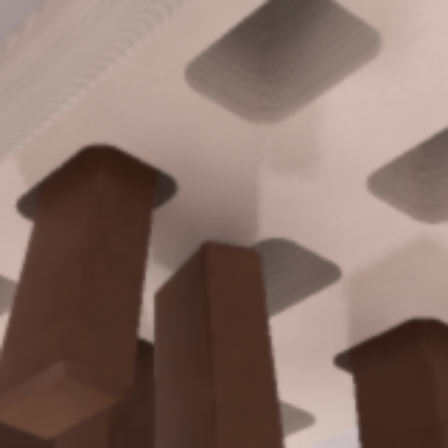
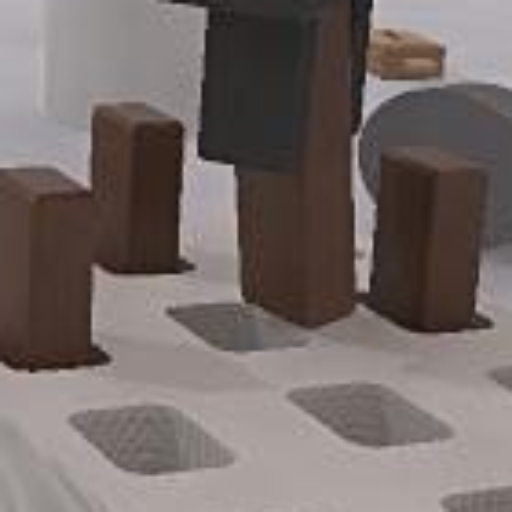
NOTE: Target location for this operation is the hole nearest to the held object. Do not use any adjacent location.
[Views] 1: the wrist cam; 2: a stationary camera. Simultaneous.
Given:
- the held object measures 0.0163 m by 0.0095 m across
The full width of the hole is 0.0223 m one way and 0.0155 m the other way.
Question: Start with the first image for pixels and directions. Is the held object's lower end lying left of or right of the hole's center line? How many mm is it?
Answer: Left, 9 mm
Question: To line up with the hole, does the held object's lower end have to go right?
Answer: Yes
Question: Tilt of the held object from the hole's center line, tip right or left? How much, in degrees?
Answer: Left, 8 deg
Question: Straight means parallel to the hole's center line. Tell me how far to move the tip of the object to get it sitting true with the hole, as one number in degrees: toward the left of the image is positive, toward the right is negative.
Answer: -8°
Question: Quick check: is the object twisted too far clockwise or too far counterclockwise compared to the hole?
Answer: counterclockwise
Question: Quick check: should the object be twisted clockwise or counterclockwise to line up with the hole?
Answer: clockwise
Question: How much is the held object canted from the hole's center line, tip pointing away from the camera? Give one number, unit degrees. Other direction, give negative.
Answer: -4
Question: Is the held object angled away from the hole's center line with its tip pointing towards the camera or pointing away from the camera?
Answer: Towards
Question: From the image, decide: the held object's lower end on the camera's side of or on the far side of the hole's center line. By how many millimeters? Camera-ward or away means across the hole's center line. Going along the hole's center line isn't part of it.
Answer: Camera's side, 6 mm
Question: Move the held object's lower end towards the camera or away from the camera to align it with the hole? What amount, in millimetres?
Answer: Away, 6 mm
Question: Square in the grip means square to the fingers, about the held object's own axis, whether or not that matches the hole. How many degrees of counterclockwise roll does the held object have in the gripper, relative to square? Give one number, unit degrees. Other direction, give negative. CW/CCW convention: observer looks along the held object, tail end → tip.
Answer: -29
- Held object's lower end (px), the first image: [205, 268]
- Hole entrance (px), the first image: [263, 282]
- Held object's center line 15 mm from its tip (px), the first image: [214, 397]
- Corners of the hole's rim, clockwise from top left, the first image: [176, 291], [275, 231], [353, 273], [252, 327]
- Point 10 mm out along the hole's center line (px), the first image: [264, 361]
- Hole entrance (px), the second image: [236, 325]
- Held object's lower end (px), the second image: [298, 309]
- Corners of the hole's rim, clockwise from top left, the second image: [156, 307], [249, 299], [321, 345], [223, 354]
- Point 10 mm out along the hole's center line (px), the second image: [241, 259]
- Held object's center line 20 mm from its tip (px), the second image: [293, 180]
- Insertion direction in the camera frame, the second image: [-0.05, 0.96, 0.29]
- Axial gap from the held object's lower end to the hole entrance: 1 mm
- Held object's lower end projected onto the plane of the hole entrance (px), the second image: [297, 318]
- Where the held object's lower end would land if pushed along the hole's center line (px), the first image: [206, 257]
